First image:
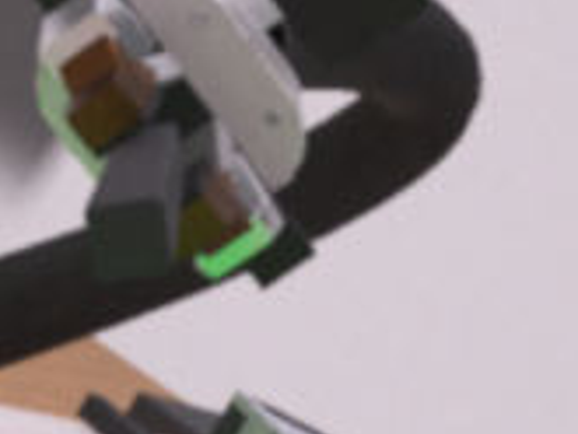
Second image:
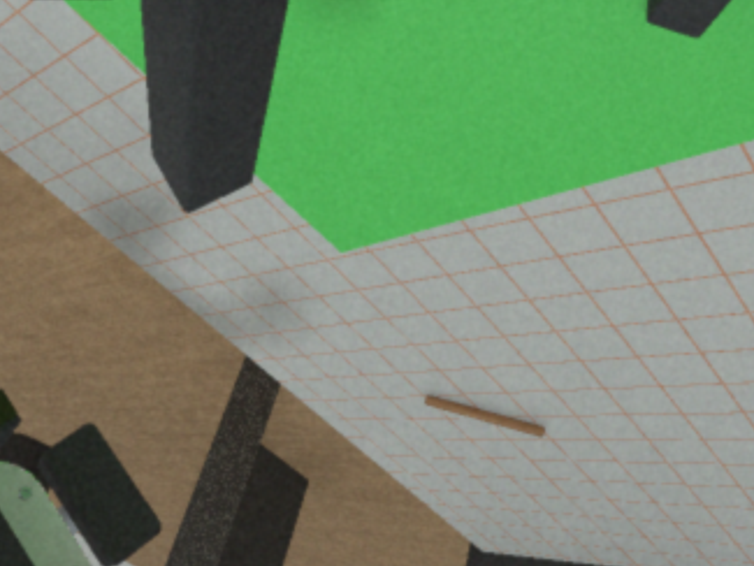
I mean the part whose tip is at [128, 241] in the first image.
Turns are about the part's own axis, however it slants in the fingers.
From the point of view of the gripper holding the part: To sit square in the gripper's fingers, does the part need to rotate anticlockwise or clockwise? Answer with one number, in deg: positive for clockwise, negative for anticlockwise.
+28

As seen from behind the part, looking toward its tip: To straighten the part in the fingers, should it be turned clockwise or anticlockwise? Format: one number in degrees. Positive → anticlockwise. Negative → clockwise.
-28
